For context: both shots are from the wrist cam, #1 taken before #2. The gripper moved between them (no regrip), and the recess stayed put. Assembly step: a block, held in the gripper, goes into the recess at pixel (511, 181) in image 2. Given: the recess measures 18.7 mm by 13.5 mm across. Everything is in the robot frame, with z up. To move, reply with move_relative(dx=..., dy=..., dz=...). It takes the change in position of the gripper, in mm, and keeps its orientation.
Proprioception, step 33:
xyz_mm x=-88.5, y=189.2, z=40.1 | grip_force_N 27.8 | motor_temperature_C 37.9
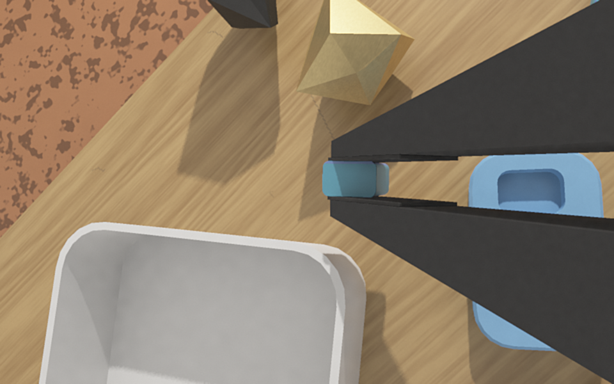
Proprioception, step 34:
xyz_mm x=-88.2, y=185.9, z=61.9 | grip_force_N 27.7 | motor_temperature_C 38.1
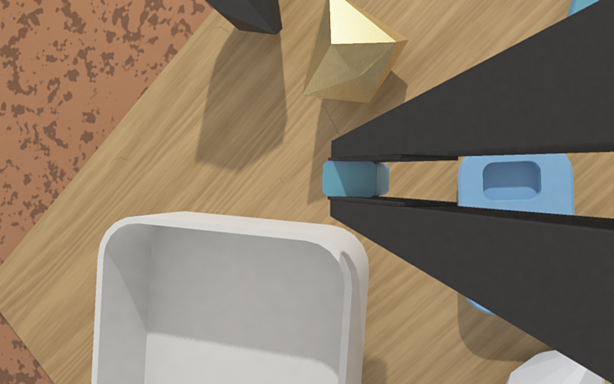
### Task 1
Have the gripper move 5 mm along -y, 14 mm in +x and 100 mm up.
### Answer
move_relative(dx=14.0, dy=-5.0, dz=100.0)
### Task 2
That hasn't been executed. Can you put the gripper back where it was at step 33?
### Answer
move_relative(dx=-0.3, dy=3.3, dz=-21.8)
